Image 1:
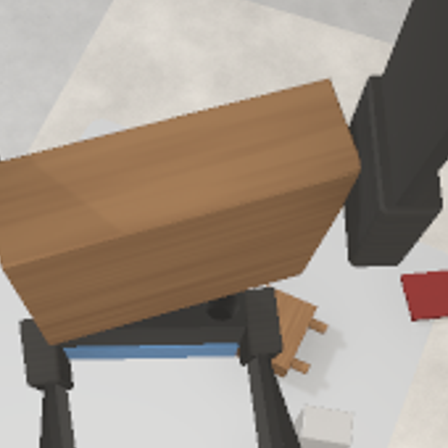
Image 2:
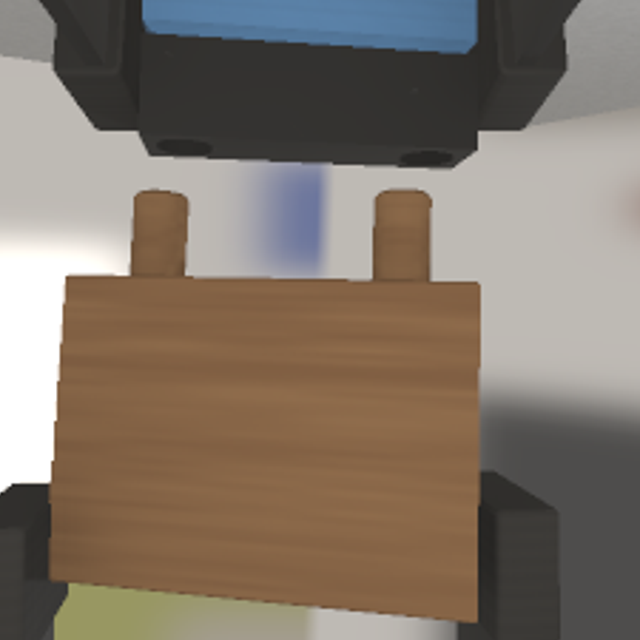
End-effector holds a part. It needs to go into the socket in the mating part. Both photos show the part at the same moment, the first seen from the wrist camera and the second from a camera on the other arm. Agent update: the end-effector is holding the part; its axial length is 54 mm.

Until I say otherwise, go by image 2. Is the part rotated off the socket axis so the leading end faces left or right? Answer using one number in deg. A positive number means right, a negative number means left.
1
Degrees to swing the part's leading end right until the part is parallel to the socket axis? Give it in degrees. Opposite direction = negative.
-1
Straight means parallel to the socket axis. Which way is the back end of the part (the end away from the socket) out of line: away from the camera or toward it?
Toward it
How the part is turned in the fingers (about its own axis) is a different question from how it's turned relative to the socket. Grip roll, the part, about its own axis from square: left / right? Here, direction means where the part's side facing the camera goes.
left
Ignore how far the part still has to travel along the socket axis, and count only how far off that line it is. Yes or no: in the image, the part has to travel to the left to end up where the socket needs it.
No
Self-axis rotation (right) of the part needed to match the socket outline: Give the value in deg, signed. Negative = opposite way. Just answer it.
16
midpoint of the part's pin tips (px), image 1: (165, 296)
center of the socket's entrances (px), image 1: (148, 305)
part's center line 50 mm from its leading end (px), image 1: (171, 181)
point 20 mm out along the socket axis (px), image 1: (145, 271)
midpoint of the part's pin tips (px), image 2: (278, 194)
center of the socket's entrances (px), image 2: (308, 153)
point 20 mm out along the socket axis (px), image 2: (305, 289)
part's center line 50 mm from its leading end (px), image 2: (264, 552)
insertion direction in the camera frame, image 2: [0.02, -1.00, 0.07]
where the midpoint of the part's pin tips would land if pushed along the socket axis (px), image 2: (279, 151)
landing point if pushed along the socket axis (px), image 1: (166, 306)
